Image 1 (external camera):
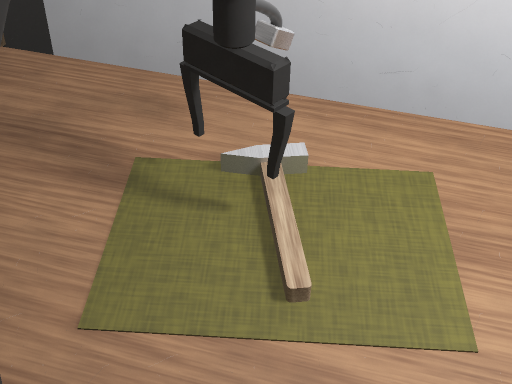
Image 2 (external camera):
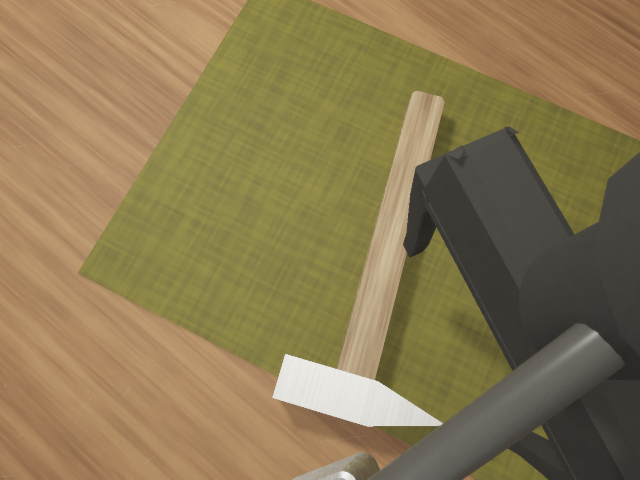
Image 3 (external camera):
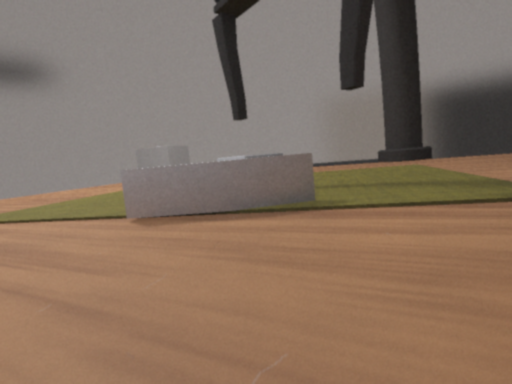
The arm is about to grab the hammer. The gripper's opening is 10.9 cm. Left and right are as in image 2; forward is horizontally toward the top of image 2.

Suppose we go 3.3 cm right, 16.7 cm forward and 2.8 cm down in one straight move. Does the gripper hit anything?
No
